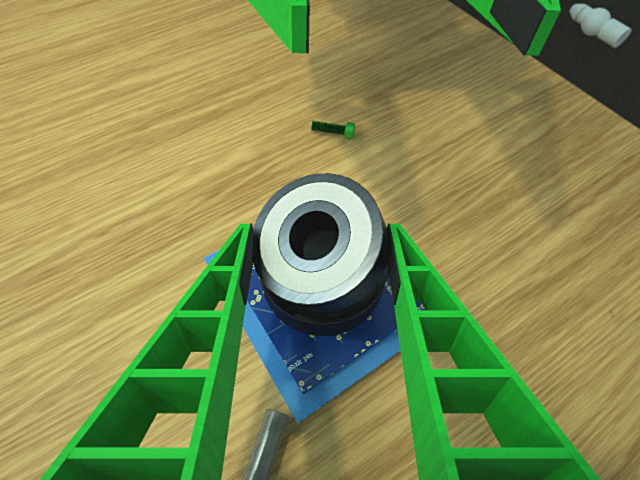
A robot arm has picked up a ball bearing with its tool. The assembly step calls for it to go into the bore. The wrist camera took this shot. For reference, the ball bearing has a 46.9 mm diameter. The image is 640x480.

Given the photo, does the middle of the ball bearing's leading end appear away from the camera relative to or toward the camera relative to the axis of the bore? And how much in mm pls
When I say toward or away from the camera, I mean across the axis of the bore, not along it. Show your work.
Bottom at x=325, y=248, bore at x=323, y=260
Gap along the axis ≈ 15.1 mm
Pushed straight in, it lands at x=325, y=266
Its miss has a component of 5.7 px toward the camera
Scale that way ≈ 2.21 px/mm
Offset = 5.7 / 2.21 = 2.6 mm
=> toward, 2.6 mm
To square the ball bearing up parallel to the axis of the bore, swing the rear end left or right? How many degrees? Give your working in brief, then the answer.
Bottom at x=325, y=248
10 mm back along its center line: x=317, y=239
If it were straight, that would be at x=326, y=234
The difference has a component of 8.8 px left
At about 2.89 px/mm, that's 8.8 / 2.89 = 3.0 mm
Its rear end leans asin(3.0 / 10) = 17° that way, so its bottom points right
=> right, 17°
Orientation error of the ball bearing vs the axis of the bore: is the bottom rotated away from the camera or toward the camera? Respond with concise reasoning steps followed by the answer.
Bottom at x=325, y=248
10 mm back along its center line: x=317, y=239
If it were straight, that would be at x=326, y=234
The difference has a component of 4.6 px toward the camera
At about 2.48 px/mm, that's 4.6 / 2.48 = 1.9 mm
Its rear end leans asin(1.9 / 10) = 11° that way, so its bottom points away from the camera
=> away
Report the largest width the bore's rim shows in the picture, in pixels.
116 px
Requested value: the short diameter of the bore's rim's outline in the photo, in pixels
103 px
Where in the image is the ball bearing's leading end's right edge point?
x=389, y=244
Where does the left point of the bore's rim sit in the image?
x=265, y=258
